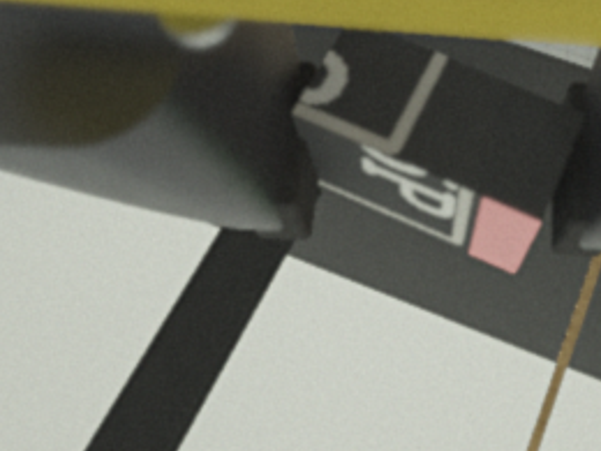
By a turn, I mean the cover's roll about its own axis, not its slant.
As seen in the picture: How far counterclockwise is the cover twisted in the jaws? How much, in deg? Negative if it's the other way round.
-20.7
